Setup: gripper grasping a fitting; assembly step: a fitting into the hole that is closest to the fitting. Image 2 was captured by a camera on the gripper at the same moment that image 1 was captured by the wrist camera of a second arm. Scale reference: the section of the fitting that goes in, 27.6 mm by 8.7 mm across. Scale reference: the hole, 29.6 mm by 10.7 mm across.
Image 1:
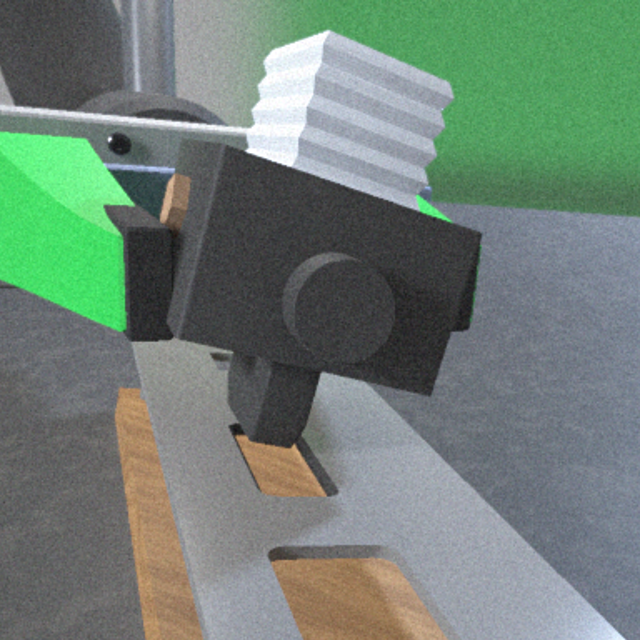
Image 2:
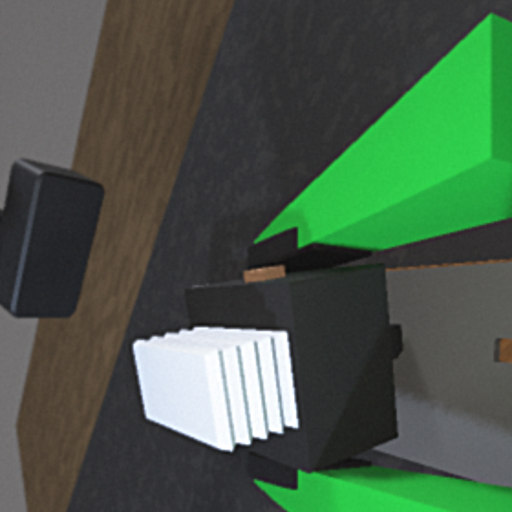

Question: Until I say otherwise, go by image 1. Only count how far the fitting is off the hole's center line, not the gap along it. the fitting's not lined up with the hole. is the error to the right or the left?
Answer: to the left
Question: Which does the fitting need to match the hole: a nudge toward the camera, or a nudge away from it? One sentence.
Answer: It needs a nudge toward the camera.
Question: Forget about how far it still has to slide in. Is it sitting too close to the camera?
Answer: No
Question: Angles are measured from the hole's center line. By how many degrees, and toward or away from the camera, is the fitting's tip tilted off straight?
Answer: 4 degrees, toward the camera.
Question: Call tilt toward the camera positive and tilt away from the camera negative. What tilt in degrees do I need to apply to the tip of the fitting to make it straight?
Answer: -4°
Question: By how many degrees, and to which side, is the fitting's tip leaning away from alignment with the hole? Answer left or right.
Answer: 8 degrees, left
